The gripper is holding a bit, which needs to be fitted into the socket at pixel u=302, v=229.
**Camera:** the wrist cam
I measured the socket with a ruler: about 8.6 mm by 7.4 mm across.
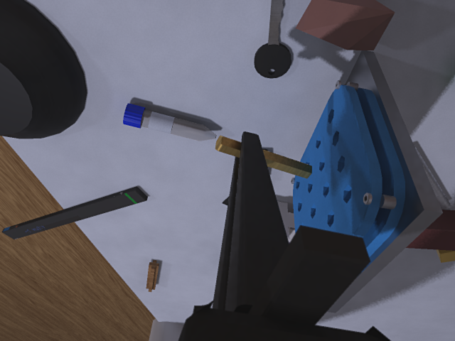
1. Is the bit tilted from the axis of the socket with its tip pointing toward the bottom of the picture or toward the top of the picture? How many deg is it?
down, 5.1°

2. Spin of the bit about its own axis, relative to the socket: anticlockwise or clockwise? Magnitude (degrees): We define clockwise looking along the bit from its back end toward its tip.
Unclear from this view: somewhere between 12.0° clockwise and 18.0° anticlockwise. A closer look or another angle would help.
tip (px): (308, 171)
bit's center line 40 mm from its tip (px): (237, 149)

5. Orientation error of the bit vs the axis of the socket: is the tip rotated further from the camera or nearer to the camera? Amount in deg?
further, 19.8°

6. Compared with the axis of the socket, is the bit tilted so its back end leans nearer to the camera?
yes
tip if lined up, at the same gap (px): (282, 226)
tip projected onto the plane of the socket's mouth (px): (330, 175)

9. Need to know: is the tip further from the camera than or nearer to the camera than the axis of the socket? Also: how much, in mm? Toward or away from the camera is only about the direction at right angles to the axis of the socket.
nearer, 33 mm

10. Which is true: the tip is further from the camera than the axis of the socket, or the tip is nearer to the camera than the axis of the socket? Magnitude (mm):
nearer, 33 mm
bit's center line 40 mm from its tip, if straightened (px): (228, 158)
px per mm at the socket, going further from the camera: 0.6
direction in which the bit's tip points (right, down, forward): [0.88, 0.25, 0.40]
